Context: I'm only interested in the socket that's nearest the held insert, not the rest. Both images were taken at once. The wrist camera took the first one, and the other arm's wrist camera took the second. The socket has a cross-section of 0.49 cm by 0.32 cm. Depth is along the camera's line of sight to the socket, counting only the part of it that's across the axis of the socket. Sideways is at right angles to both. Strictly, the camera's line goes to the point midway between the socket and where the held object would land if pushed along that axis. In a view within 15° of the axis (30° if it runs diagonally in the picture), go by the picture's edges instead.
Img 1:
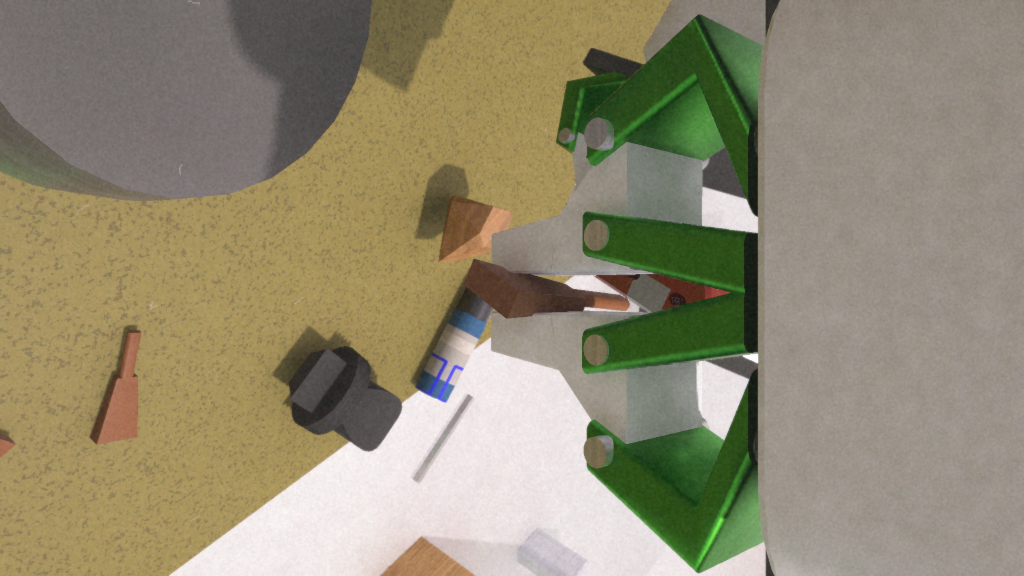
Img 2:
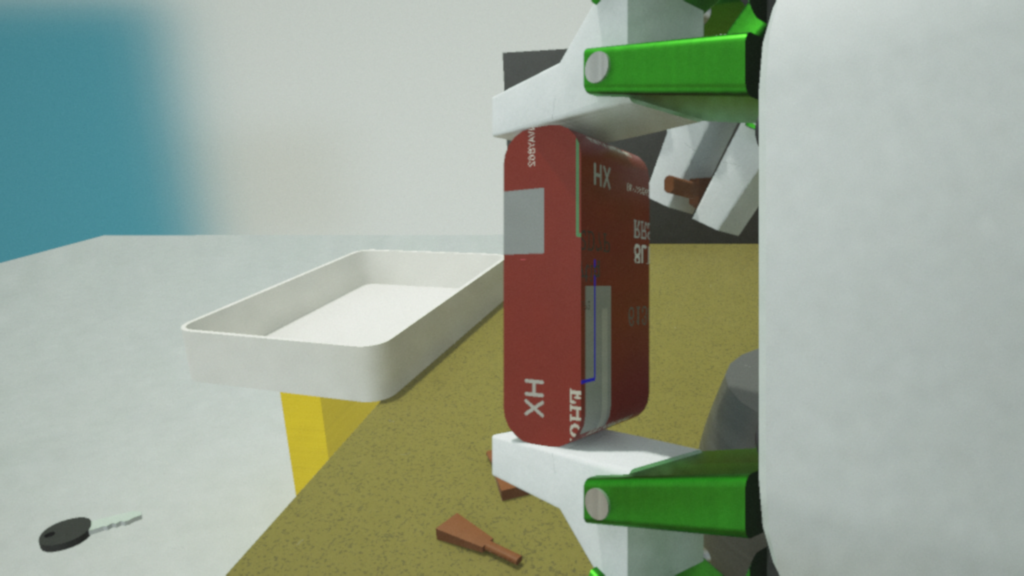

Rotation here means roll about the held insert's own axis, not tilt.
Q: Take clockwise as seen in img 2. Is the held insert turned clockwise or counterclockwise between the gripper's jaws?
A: counterclockwise
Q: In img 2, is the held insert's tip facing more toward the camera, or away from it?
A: toward
